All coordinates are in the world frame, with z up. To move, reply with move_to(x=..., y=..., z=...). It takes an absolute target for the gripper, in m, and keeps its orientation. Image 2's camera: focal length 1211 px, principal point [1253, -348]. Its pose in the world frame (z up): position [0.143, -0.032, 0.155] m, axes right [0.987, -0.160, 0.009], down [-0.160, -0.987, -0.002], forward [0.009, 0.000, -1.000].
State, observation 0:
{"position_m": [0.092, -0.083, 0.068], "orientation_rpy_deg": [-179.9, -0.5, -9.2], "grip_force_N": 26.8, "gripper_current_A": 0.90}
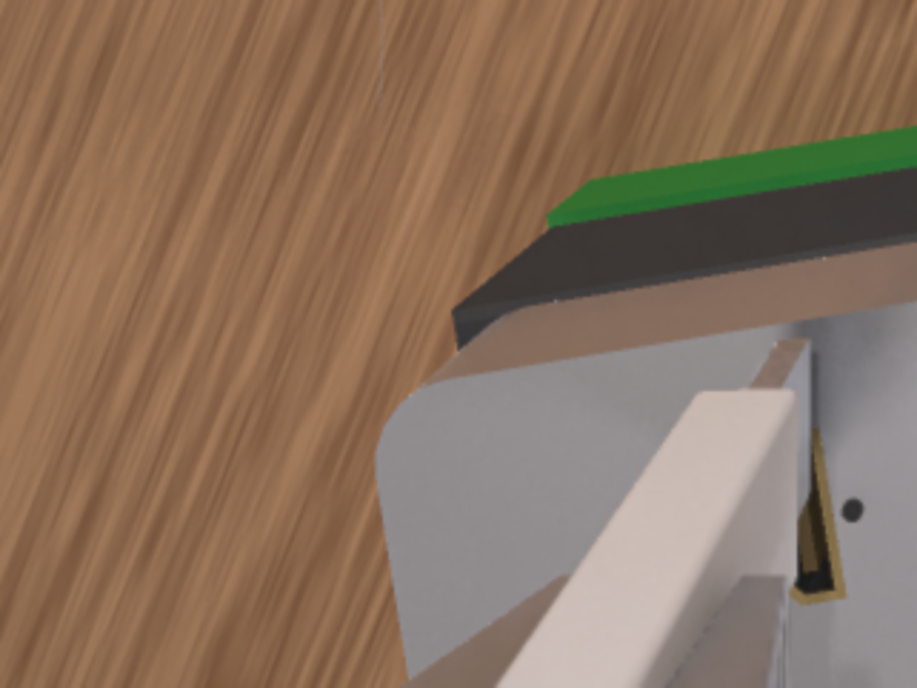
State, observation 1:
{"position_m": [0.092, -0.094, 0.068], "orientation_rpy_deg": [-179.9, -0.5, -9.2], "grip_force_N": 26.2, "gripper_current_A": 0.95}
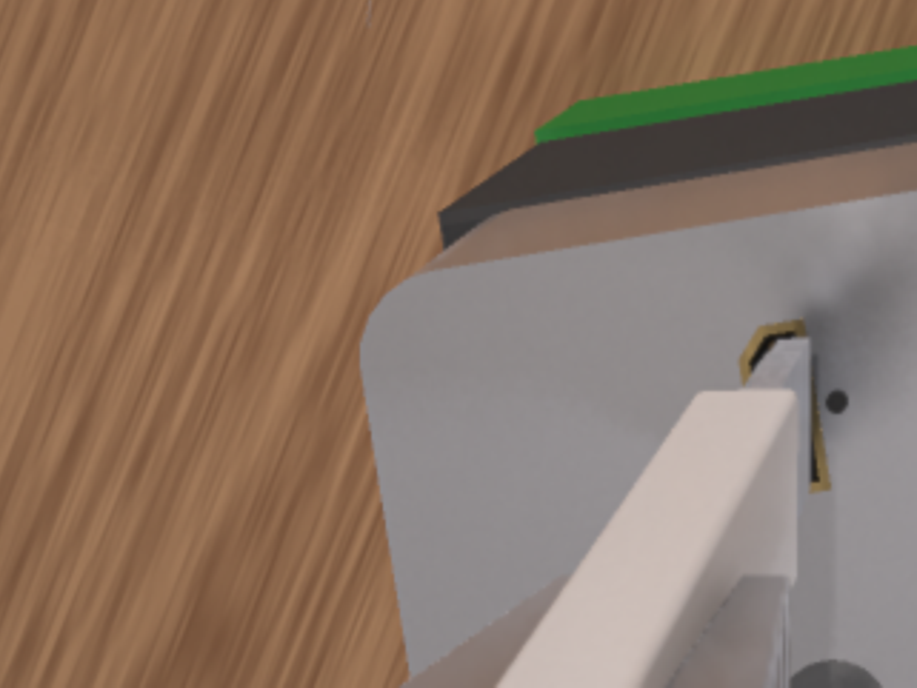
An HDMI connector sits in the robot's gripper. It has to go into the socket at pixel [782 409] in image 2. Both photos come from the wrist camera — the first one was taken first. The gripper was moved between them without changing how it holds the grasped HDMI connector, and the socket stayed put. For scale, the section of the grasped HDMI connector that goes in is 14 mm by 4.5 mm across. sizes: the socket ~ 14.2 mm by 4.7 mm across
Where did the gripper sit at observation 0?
[0.092, -0.083, 0.068]
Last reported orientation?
[-179.9, -0.5, -9.2]
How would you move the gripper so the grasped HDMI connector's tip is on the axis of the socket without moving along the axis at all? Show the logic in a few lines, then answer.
Now at [0.092, -0.094, 0.068]
Move by [-0.002, -0.001, 0.000]
x: 0.092 - 0.002 = 0.090
y: -0.094 - 0.001 = -0.095
z: 0.068 + 0.000 = 0.068
So: move_to(x=0.090, y=-0.095, z=0.068)
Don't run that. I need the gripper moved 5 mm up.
move_to(x=0.092, y=-0.094, z=0.073)
